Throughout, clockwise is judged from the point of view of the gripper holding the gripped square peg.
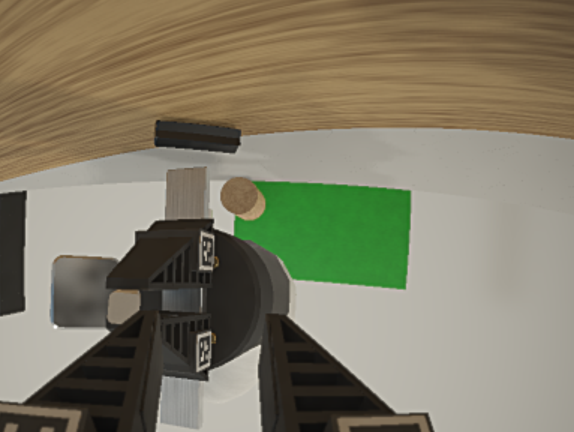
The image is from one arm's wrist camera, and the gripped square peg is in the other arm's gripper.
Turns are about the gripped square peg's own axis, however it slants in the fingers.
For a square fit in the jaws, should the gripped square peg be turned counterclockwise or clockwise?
Clockwise
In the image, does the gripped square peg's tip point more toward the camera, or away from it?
Toward
